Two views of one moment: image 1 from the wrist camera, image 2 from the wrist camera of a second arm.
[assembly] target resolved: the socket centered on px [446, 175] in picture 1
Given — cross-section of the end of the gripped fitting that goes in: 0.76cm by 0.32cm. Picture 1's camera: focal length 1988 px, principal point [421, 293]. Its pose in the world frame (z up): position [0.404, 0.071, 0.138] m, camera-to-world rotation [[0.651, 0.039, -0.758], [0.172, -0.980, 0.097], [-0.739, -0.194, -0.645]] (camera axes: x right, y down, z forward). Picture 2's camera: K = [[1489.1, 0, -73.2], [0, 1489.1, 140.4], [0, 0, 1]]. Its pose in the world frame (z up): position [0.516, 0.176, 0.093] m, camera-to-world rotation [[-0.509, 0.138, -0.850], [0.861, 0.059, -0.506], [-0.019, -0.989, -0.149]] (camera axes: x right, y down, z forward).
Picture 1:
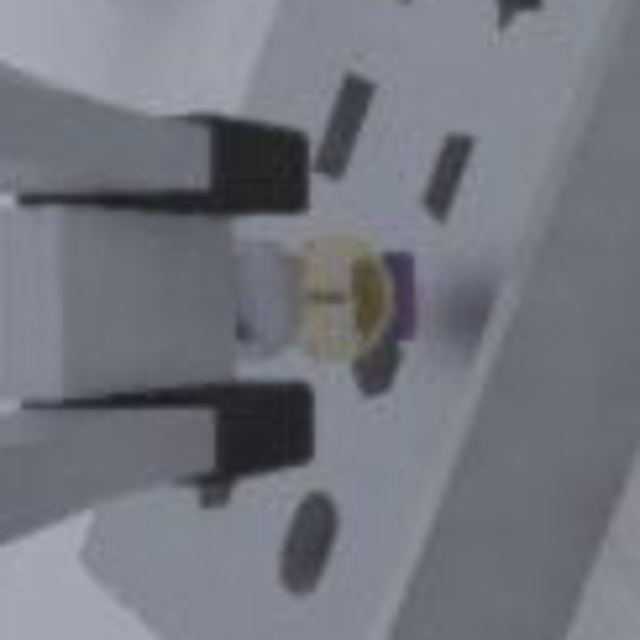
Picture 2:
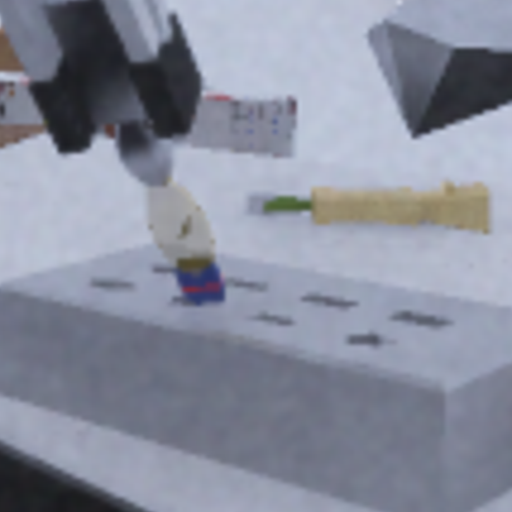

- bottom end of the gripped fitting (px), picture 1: [405, 296]
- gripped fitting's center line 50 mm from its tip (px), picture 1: [154, 300]
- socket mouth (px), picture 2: [273, 319]
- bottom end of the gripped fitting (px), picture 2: [211, 300]
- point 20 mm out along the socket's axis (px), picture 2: [275, 206]
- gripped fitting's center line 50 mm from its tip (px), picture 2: [113, 76]
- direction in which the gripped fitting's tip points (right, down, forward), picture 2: [0.41, 0.78, 0.48]
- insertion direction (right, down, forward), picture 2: [0.02, 0.99, 0.15]
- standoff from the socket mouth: 0.21 cm
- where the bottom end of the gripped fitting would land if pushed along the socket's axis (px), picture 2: [211, 311]
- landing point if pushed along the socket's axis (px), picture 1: [422, 300]

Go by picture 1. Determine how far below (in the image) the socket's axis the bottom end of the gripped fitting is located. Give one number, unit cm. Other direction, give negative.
1.14

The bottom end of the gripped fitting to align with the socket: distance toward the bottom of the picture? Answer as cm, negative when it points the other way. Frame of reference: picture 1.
-1.14

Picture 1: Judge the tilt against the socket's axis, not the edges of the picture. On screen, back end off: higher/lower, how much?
Lower, 4°

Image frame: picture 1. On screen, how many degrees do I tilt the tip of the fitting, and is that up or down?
4°, down

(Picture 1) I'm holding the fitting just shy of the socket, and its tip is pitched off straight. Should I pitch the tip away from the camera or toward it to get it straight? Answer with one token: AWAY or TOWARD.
TOWARD

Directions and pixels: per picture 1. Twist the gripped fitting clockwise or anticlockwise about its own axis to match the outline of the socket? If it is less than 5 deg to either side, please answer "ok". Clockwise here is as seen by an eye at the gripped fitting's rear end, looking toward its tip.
clockwise

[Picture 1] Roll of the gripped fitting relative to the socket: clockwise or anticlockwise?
anticlockwise

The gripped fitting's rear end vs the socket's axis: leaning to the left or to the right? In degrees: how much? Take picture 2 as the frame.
left, 18 deg

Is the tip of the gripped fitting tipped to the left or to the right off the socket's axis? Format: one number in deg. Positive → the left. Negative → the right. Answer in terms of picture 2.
-18

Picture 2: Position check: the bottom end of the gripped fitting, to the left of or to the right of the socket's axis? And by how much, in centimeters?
left, 1.08 cm
